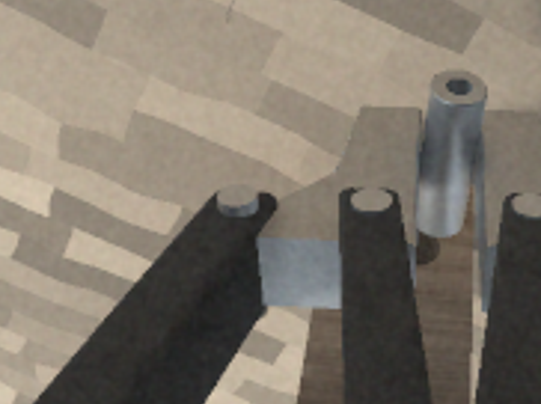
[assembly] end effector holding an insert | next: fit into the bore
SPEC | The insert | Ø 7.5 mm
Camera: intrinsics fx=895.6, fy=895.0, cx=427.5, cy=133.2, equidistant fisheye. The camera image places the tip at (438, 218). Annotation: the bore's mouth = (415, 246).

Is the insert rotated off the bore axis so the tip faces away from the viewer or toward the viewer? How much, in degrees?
2.2° away
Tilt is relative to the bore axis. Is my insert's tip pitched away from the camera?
Yes.
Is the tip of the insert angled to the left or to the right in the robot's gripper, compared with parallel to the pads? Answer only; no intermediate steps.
left
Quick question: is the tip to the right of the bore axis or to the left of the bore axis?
right
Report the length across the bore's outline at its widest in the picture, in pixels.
51
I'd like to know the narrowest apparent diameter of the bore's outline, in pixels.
37
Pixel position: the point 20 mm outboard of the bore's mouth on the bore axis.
(427, 149)
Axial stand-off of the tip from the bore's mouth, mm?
7.7 mm
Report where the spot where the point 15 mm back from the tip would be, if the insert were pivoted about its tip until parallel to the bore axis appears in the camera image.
(449, 141)
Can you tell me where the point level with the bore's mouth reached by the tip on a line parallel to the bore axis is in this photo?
(433, 252)
